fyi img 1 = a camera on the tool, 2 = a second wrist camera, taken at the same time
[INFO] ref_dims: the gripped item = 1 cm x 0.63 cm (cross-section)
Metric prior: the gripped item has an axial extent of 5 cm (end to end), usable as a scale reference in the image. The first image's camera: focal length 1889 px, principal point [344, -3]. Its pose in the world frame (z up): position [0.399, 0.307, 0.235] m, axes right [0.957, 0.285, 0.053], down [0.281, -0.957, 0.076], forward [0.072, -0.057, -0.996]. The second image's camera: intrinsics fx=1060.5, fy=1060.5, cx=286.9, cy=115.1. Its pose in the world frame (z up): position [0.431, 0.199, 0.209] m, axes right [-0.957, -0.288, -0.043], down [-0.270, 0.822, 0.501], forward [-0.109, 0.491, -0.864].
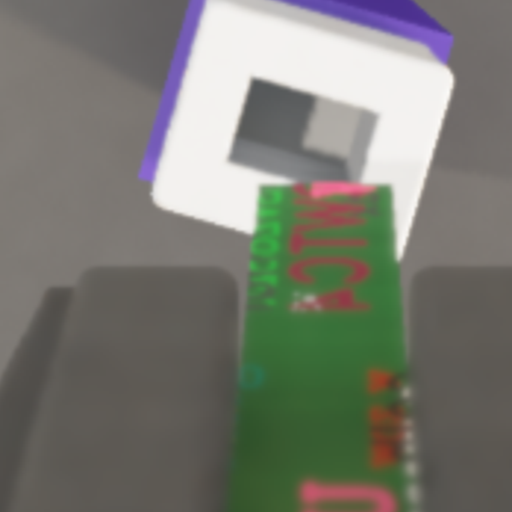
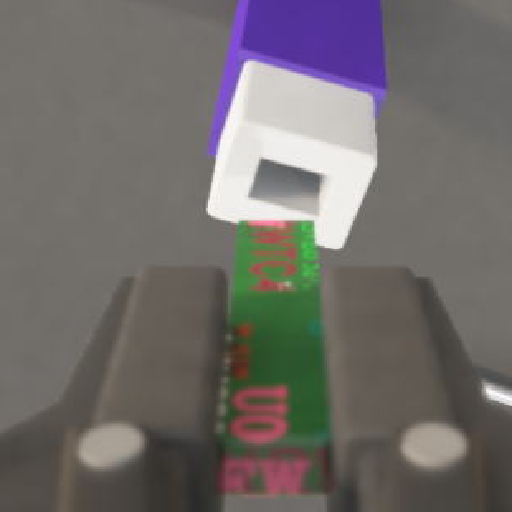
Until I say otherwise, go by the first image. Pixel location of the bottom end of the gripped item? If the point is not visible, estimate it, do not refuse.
[325, 218]
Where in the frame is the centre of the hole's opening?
[302, 137]
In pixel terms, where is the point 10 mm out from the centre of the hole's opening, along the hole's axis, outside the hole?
[306, 156]
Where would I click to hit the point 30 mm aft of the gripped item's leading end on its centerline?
[323, 424]
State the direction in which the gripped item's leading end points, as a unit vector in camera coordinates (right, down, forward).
[-0.01, -0.30, 0.96]
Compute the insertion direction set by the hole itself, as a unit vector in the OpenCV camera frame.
[-0.05, -0.08, 1.00]
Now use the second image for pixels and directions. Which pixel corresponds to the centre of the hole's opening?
[290, 188]
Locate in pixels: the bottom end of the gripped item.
[276, 239]
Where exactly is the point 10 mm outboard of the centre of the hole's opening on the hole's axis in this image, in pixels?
[287, 228]
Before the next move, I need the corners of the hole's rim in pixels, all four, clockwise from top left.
[261, 157], [334, 178], [319, 218], [247, 198]
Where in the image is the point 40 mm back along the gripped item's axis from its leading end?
[275, 407]
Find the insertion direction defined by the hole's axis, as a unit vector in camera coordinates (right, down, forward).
[0.04, -0.50, 0.86]
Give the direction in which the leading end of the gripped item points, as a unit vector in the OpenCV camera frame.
[-0.01, -0.30, 0.96]
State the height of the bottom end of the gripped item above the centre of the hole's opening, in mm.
17.5 mm
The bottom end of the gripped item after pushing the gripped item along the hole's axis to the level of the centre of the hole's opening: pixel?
[282, 168]
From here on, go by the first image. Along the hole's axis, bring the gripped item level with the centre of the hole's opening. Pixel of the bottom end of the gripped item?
[316, 178]
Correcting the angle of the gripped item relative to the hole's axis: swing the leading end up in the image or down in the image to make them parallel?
down
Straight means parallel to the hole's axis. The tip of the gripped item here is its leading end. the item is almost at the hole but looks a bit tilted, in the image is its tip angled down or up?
its tip is angled up.
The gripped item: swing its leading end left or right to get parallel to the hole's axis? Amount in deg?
left, 3°
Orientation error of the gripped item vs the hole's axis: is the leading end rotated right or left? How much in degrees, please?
right, 3°
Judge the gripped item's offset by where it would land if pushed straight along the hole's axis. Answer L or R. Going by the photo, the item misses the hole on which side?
R
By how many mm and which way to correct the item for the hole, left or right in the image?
1.2 mm left
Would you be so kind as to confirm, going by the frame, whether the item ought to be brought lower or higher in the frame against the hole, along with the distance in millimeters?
Higher, 3.5 mm
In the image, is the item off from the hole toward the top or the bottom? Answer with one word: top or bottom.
bottom
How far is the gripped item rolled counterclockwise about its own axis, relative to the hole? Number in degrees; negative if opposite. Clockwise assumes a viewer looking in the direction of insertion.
+17
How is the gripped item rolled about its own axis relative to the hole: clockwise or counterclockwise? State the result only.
counterclockwise
